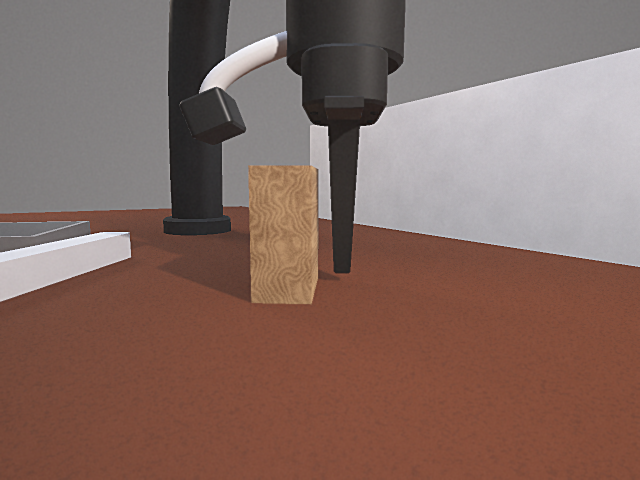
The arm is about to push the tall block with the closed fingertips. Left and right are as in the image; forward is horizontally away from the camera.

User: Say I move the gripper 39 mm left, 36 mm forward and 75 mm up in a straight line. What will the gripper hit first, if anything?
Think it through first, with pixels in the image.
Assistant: Path of the gripper's tip: (342, 272) to (289, 165)
Height above the table: 7 mm to 81 mm
After 22 mm, a finger hits the tall block at (317, 169).
Answer: The tall block
